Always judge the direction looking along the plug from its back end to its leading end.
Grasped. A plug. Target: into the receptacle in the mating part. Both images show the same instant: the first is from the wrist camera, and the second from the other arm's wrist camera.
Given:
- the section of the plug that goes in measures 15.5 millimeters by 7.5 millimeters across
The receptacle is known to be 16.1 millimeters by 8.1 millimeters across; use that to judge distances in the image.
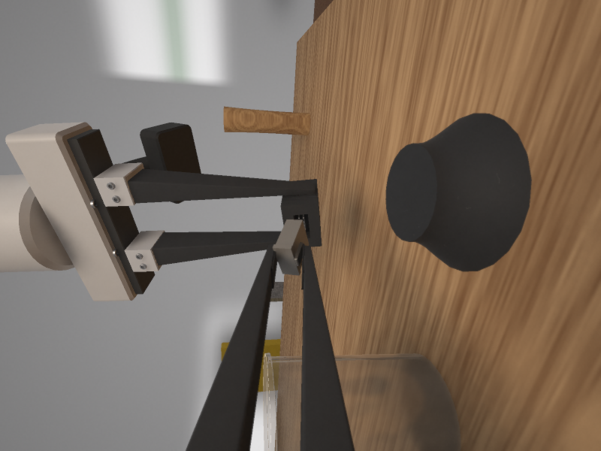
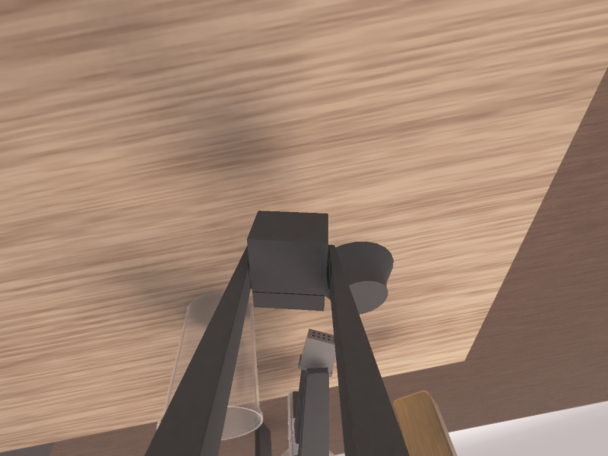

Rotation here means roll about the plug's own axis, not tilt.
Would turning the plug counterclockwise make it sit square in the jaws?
No
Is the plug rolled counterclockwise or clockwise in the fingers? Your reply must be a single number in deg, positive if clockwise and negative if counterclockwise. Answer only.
-13.5
